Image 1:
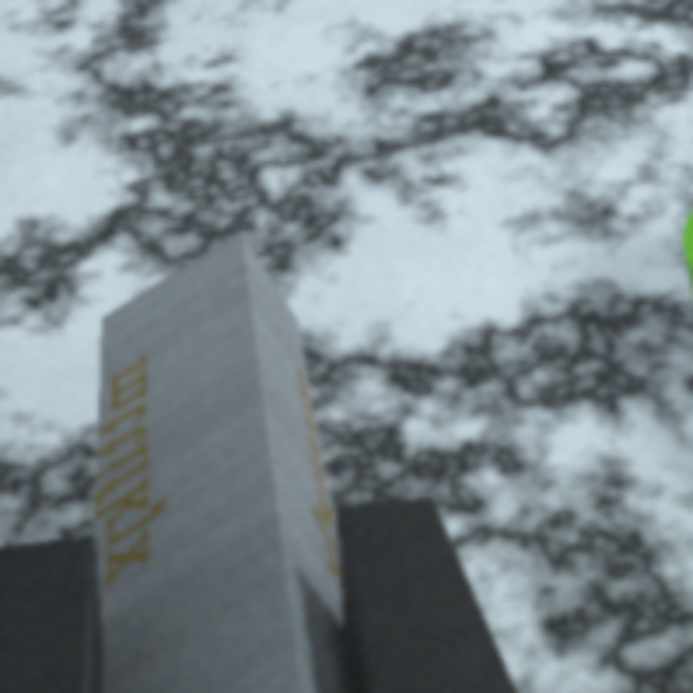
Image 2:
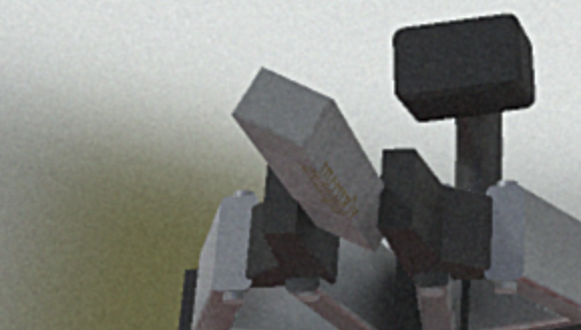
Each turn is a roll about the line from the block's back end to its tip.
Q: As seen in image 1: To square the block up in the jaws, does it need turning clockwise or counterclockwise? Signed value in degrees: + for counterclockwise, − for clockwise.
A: -27.2
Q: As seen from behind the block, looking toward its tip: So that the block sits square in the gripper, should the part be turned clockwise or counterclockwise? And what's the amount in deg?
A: clockwise, 27.2 deg
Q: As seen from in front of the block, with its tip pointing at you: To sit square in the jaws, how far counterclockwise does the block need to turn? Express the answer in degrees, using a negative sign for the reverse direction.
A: 27.2
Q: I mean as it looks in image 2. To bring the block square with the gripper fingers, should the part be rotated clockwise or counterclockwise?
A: counterclockwise
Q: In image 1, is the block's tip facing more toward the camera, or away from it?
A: away
